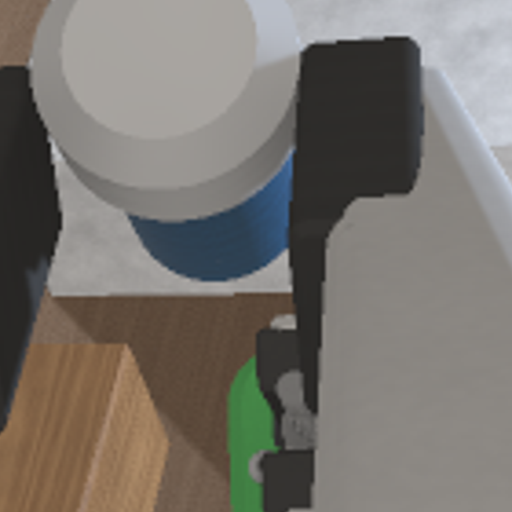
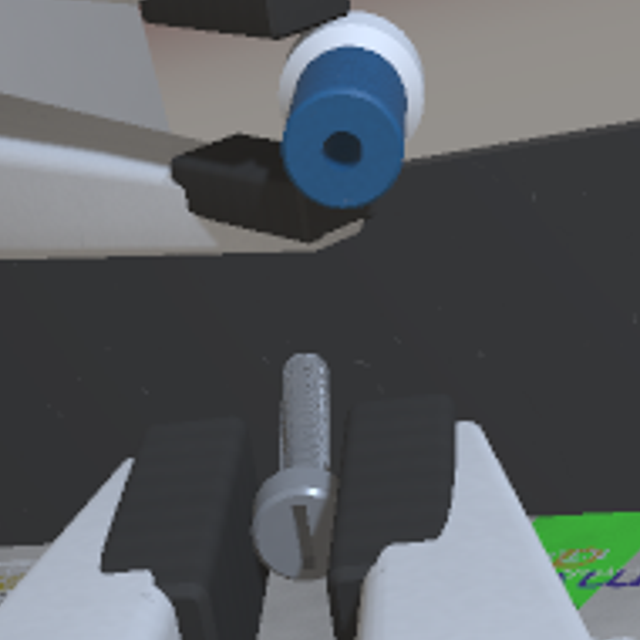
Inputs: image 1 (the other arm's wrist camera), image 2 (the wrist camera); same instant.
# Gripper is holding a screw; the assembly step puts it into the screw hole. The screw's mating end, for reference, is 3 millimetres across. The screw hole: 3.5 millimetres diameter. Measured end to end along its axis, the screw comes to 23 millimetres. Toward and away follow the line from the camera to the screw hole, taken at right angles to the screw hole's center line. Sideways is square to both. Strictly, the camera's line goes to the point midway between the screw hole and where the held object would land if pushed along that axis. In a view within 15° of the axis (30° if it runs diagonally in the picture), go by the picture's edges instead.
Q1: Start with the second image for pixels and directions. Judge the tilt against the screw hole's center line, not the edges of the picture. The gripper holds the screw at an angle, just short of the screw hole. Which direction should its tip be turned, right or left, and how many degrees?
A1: Right, 3 degrees
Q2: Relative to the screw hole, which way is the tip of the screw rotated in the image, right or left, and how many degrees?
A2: Left, 3 degrees
